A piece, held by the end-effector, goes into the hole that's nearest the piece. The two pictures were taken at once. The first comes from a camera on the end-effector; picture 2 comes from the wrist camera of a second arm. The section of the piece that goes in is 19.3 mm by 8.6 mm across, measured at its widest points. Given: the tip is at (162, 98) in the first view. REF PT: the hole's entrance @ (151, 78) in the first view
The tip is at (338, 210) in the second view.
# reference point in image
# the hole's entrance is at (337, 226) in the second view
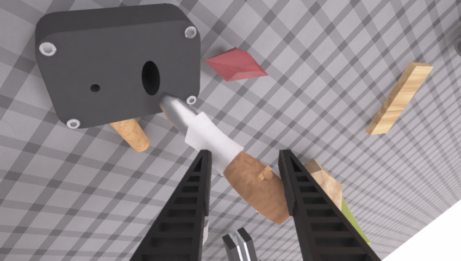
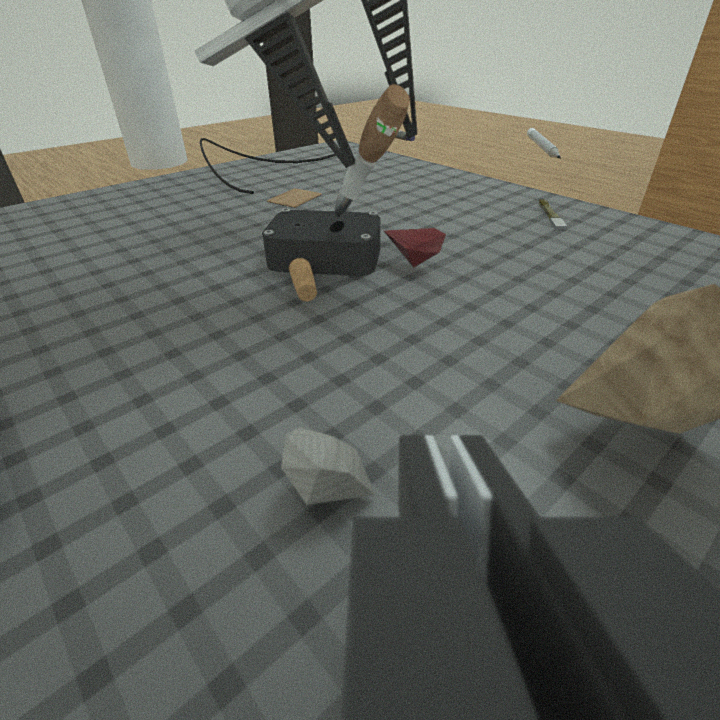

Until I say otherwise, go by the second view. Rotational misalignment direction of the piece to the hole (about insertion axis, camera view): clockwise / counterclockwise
counterclockwise
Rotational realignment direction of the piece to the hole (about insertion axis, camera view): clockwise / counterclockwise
clockwise
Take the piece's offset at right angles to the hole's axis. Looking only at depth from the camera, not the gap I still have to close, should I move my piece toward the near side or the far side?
Toward the far side.
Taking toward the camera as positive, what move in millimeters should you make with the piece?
-4.7 mm
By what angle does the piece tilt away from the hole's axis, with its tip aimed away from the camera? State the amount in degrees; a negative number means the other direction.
26
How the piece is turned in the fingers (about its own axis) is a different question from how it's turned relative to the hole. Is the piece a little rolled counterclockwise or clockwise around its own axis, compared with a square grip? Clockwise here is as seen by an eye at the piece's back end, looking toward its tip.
Clockwise
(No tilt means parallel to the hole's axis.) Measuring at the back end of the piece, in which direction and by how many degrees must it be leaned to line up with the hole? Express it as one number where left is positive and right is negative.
+23°
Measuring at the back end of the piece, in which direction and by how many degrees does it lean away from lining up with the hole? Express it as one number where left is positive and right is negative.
-23°
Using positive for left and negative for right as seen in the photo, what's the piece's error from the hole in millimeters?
-1.2 mm
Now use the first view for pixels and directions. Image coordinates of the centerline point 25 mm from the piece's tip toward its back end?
(200, 133)
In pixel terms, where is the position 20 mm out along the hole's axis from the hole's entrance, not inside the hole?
(162, 102)
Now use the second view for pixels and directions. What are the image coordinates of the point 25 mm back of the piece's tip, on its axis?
(354, 179)
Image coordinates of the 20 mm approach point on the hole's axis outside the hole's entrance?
(335, 194)
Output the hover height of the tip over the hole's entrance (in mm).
11.6 mm
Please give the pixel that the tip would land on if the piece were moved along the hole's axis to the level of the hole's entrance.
(339, 229)
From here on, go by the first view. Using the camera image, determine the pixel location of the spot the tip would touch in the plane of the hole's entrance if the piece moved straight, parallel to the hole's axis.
(156, 85)
